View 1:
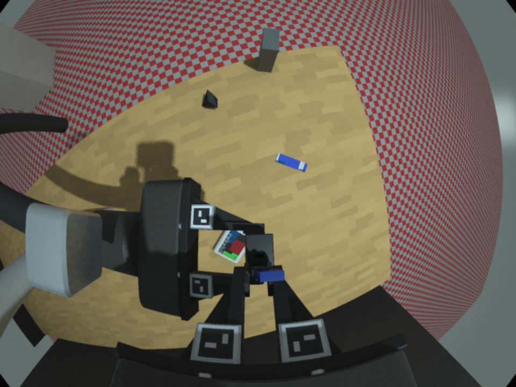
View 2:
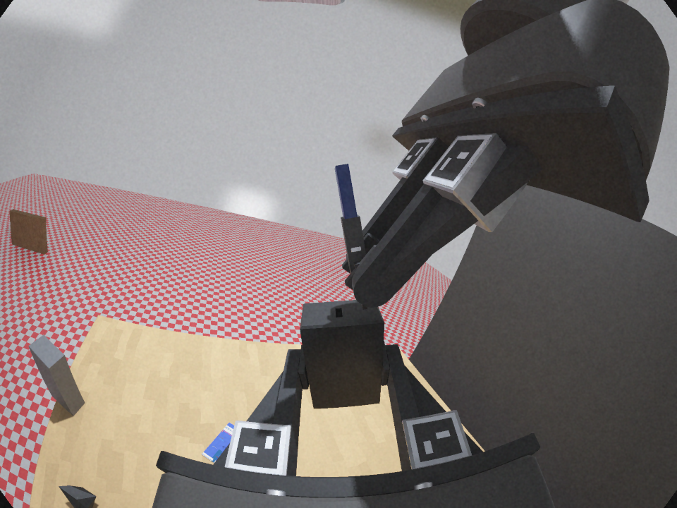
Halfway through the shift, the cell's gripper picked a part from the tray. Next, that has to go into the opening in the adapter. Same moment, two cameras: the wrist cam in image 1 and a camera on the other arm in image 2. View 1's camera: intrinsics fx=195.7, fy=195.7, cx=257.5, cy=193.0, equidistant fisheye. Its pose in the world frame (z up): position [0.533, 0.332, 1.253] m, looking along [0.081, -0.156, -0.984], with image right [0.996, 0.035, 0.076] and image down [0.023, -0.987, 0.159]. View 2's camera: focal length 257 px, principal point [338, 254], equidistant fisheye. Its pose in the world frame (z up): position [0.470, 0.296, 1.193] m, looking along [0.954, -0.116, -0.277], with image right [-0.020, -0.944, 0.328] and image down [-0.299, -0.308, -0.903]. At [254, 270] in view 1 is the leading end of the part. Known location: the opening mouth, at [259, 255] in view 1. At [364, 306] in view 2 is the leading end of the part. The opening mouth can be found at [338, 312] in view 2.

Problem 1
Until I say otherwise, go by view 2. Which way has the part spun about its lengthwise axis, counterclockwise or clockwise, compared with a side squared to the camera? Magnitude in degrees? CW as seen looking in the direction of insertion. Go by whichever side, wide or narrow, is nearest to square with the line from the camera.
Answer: Can't tell exactly from this view: somewhere between 21° clockwise and 10° counterclockwise. I'd look again from closer, or from another side.
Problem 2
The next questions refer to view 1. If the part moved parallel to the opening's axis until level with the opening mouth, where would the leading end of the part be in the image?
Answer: [254, 269]
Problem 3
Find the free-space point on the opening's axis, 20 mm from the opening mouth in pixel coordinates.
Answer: [262, 259]
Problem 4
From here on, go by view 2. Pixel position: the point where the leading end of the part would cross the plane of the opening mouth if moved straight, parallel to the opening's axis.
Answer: [364, 314]
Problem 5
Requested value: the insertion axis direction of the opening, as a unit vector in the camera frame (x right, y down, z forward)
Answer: [0.05, 0.95, 0.31]
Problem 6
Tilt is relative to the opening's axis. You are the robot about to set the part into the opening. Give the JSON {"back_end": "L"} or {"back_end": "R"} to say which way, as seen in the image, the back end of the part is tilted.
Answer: {"back_end": "L"}
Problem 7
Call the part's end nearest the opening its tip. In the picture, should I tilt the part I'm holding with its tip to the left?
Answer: Yes
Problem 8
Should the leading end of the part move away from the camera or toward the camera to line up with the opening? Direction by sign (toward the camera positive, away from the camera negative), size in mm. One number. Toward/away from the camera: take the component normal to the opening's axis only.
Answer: -2.1
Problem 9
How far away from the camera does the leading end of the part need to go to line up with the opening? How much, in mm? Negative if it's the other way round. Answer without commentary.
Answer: 2.1
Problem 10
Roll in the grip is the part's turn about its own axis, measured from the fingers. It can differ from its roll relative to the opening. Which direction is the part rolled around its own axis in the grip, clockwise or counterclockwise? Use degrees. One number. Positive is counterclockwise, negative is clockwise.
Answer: 1
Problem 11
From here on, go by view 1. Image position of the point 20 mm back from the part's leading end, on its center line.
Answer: [260, 272]
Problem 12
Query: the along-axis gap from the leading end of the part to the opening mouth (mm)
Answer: 3.2 mm
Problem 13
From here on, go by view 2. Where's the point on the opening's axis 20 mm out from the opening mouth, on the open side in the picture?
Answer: [335, 255]
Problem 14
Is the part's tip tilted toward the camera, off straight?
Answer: Yes.
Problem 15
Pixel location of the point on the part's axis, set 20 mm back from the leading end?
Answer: [354, 245]
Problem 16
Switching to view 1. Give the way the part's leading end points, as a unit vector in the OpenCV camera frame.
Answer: [-0.15, 0.34, 0.93]
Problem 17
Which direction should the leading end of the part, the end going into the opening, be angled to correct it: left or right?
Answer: right
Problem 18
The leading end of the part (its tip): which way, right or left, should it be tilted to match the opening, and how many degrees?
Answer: Right, 4°
